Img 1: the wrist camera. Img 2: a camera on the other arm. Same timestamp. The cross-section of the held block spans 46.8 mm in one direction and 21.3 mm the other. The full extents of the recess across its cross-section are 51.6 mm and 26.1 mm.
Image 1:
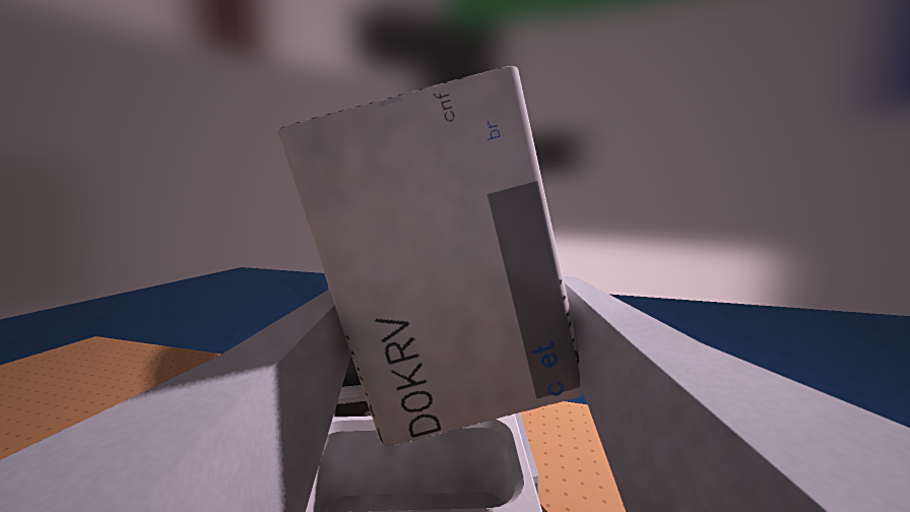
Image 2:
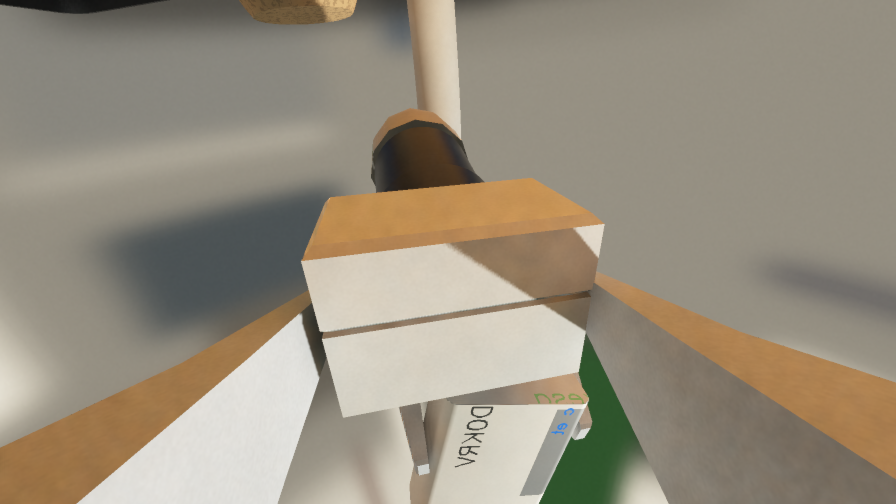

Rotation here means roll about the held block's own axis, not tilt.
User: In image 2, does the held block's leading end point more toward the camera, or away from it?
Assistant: toward

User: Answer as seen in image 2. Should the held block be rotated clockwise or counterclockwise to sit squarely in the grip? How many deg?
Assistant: counterclockwise, 2°

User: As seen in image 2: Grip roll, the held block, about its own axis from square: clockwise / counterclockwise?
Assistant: clockwise

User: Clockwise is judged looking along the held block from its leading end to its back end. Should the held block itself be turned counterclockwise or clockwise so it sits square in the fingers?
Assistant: counterclockwise

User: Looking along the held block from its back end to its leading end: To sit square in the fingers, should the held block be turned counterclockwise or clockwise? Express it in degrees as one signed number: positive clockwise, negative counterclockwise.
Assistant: 2
